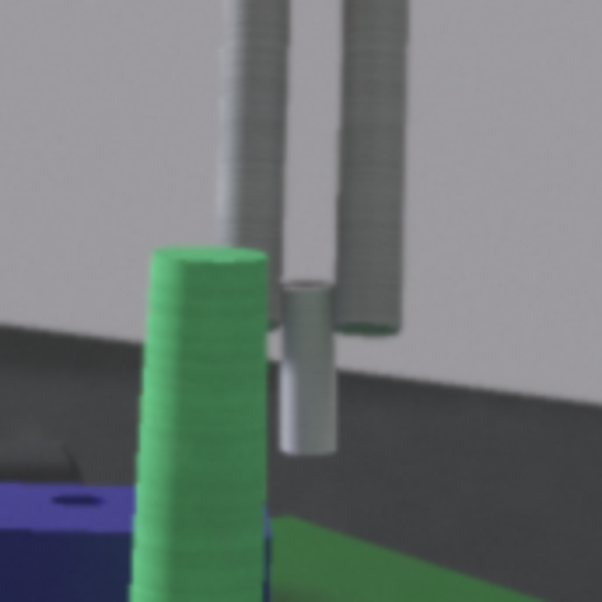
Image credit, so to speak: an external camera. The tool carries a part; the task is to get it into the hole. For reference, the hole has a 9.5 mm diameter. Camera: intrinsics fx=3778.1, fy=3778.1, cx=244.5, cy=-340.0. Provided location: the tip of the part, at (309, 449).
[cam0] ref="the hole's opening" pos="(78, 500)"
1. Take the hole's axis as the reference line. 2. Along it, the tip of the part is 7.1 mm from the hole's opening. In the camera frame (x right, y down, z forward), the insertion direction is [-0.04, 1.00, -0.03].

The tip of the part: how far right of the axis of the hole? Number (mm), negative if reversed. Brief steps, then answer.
Tip at (309, 449), hole at (78, 500)
Gap along the axis ≈ 7.1 mm
Pushed straight in, it lands at (307, 490)
Its miss has a component of 228.4 px right
Scale that way ≈ 5.92 px/mm
Offset = 228.4 / 5.92 = 38.6 mm
=> +38.6
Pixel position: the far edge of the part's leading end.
(308, 443)
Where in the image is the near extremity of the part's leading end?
(309, 455)
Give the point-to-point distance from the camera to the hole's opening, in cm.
64.6 cm
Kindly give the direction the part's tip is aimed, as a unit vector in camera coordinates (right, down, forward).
[0.01, 1.00, 0.01]
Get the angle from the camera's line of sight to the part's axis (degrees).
77°
